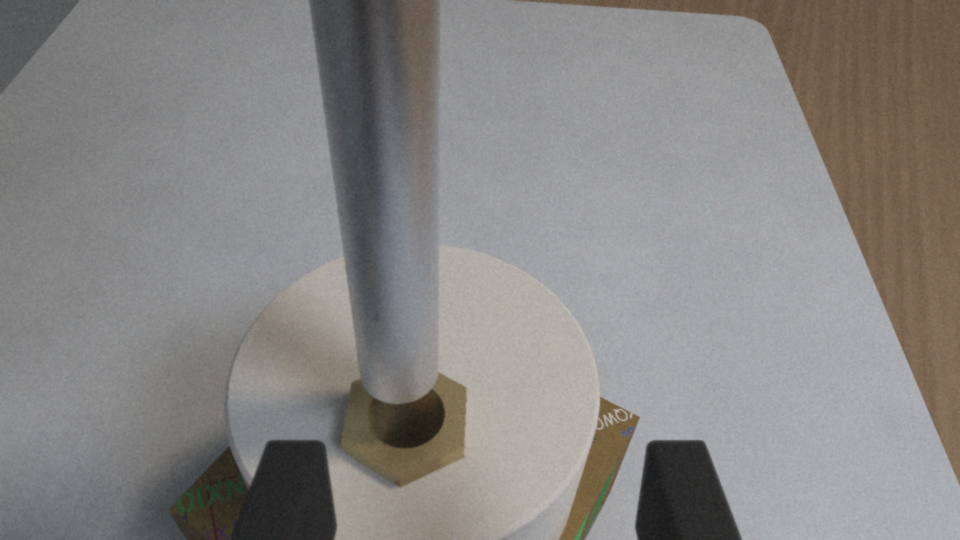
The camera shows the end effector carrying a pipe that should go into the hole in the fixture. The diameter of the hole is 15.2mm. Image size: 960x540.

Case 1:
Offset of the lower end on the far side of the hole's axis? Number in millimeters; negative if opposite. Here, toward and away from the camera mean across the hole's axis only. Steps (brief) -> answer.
Lower end at (399,370), hole at (406,413)
Gap along the axis ≈ 13.2 mm
Pushed straight in, it lands at (401,408)
Its miss has a component of 5.1 px farther from the camera
Scale that way ≈ 4.39 px/mm
Offset = 5.1 / 4.39 = 1.2 mm
Final answer: 1.2
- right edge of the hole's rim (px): (444,410)
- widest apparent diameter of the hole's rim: 78 px
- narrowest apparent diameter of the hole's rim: 67 px
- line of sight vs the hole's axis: 32 degrees
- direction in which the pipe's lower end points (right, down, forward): [-0.05, 0.66, 0.75]
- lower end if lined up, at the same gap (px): (403,375)
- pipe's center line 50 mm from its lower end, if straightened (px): (385,153)
